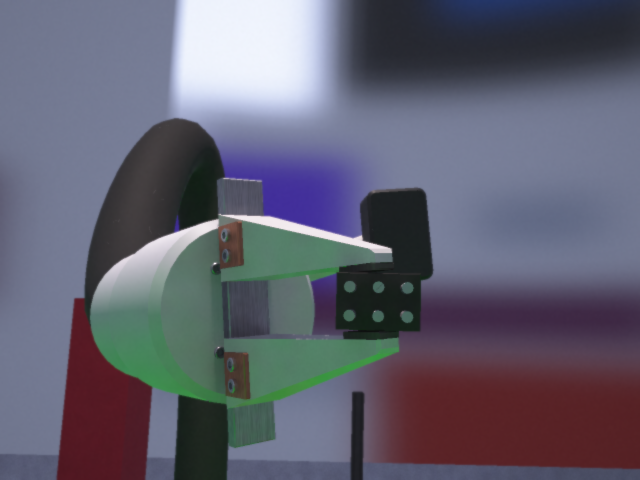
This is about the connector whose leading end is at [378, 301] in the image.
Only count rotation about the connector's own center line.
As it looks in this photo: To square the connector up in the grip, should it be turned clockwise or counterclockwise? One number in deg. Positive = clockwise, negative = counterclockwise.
-5

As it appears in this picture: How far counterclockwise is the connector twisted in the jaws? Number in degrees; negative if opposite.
-5

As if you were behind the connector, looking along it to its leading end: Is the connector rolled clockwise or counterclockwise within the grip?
Counterclockwise
